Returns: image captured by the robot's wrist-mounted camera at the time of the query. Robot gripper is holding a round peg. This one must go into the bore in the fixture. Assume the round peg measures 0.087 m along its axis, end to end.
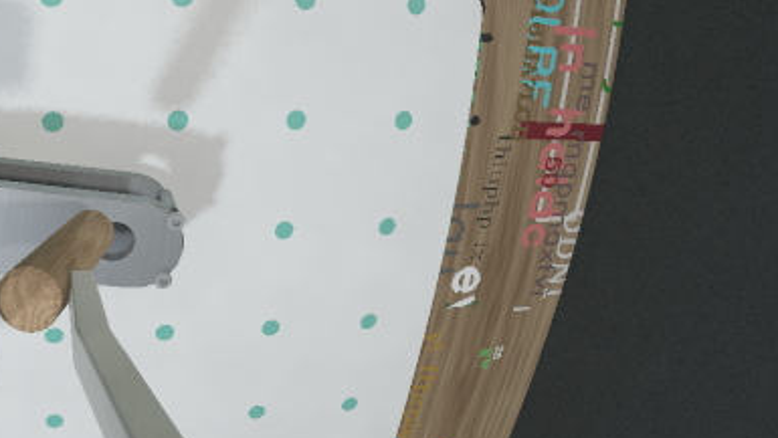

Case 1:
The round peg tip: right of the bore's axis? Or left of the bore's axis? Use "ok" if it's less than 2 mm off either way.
left
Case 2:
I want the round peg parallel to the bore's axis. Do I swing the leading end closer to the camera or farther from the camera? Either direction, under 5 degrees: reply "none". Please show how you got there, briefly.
Leading end at [91, 232]
50 mm back along its center line: [60, 265]
If it were straight, that would be at [103, 311]
The difference has a component of 46.9 px closer to the camera
At about 3.17 px/mm, that's 46.9 / 3.17 = 14.8 mm
Its rear end leans asin(14.8 / 50) = 17° that way, so its leading end points farther from the camera
So: closer
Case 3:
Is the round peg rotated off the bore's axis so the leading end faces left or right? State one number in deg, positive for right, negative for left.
+10
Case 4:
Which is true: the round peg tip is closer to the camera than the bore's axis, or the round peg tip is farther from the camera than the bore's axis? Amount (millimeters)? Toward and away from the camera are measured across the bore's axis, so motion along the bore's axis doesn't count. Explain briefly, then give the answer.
Leading end at [91, 232], bore at [113, 241]
Gap along the axis ≈ 19.8 mm
Pushed straight in, it lands at [87, 207]
Its miss has a component of 38.1 px closer to the camera
Scale that way ≈ 2.51 px/mm
Offset = 38.1 / 2.51 = 15.2 mm
So: closer, 15.2 mm
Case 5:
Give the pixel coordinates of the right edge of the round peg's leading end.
[109, 229]
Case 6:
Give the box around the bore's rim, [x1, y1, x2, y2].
[91, 222, 135, 261]
